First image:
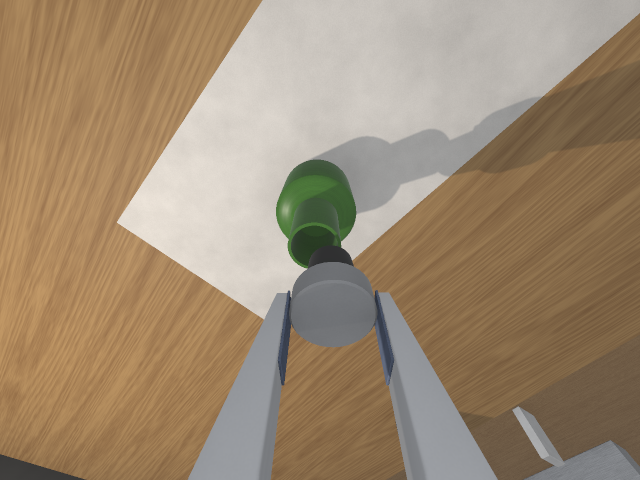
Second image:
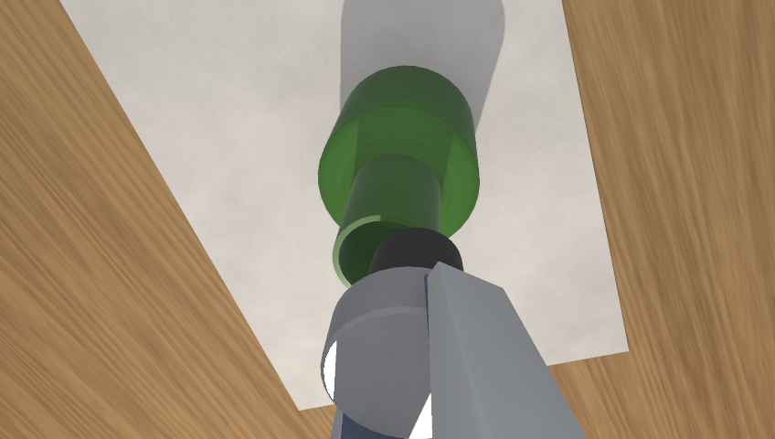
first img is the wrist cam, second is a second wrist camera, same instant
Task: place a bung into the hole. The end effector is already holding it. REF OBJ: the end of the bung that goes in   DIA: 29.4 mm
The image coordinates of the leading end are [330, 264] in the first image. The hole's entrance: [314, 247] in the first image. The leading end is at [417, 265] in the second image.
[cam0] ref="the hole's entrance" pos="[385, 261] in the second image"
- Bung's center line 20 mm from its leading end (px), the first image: [331, 284]
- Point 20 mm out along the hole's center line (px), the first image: [313, 264]
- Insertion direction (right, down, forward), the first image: [0.01, -0.46, 0.89]
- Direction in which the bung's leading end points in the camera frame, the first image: [0.01, -0.47, 0.88]
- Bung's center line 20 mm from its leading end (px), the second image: [414, 309]
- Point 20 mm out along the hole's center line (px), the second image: [378, 301]
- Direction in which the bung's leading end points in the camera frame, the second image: [0.08, -0.51, 0.86]
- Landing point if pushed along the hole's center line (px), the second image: [418, 247]
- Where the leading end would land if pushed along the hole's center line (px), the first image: [330, 256]
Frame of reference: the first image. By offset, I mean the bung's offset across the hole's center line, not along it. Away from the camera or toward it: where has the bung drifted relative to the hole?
Away from it
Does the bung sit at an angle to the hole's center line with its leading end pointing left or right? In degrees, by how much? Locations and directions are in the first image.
0 degrees
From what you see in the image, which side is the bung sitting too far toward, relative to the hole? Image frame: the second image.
The right
